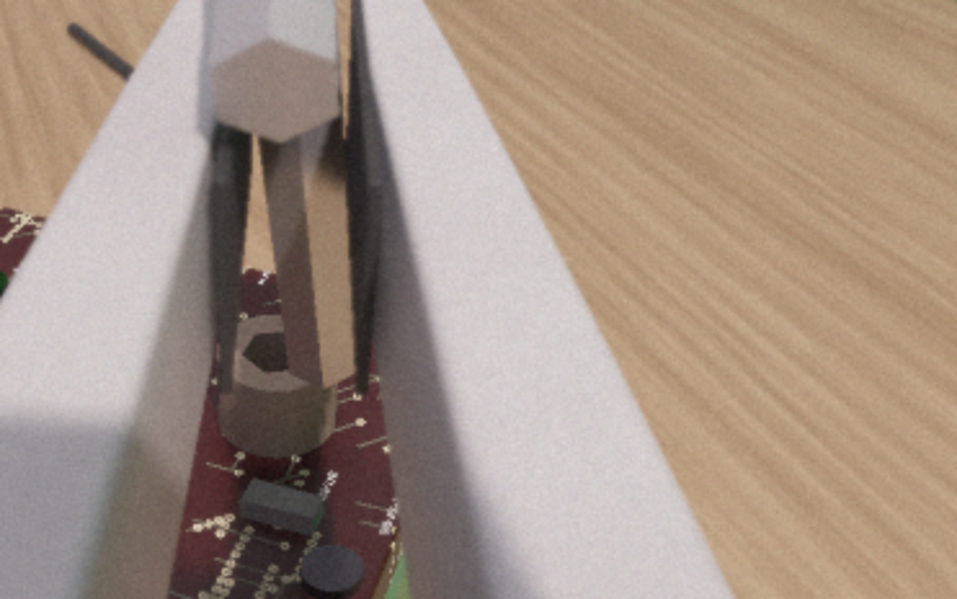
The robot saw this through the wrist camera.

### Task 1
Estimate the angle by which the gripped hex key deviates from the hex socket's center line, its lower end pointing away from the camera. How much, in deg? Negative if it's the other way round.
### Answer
+16
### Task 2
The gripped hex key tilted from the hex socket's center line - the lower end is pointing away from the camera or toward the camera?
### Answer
away
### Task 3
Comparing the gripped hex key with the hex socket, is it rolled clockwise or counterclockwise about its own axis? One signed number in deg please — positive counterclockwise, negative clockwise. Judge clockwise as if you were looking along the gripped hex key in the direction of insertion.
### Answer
+19
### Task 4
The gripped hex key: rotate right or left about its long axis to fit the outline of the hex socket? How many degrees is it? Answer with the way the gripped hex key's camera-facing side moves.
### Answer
19° left
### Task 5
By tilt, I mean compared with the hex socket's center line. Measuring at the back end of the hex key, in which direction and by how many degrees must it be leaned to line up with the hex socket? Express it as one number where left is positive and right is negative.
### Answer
-5°
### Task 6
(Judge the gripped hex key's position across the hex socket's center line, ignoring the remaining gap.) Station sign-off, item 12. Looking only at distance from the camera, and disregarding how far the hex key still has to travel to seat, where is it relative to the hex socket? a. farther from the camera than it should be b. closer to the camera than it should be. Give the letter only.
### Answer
b
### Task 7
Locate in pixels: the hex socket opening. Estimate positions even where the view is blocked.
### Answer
(277, 351)
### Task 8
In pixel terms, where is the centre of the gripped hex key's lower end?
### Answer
(323, 359)
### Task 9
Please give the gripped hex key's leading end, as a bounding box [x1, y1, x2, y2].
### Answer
[294, 334, 352, 385]
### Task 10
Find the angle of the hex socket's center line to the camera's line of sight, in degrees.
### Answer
50
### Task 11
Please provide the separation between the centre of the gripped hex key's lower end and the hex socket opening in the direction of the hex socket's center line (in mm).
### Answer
7.8
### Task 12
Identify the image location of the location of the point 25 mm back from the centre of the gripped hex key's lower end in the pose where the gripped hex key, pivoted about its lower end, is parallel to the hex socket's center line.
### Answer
(330, 191)
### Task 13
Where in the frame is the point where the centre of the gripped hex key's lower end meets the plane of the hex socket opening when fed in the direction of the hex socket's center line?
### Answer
(321, 405)
